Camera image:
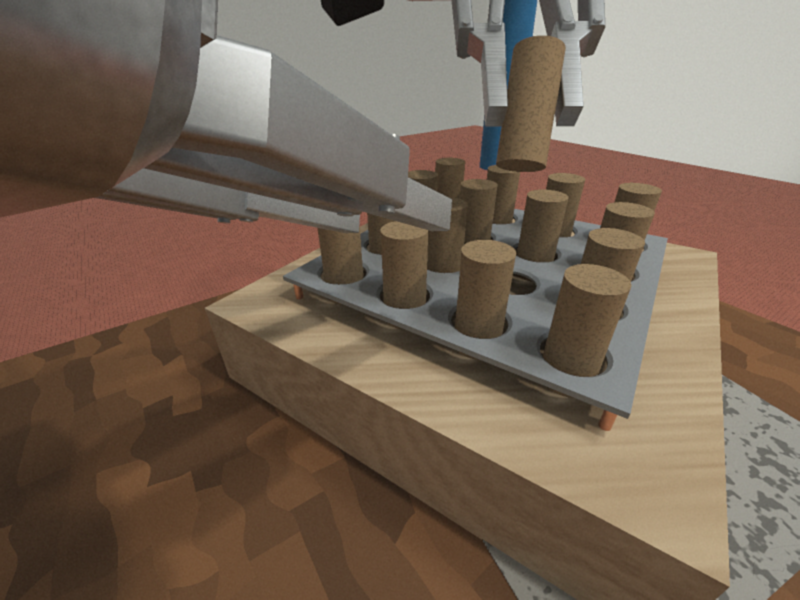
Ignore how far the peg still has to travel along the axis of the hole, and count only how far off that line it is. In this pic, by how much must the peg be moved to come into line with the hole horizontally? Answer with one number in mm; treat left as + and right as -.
-5 mm
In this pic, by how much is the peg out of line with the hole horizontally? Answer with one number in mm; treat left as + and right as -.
+5 mm
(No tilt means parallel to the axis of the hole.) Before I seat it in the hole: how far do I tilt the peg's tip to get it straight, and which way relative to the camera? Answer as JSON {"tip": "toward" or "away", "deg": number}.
{"tip": "away", "deg": 27.9}
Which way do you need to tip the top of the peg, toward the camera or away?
toward
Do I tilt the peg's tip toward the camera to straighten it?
No.
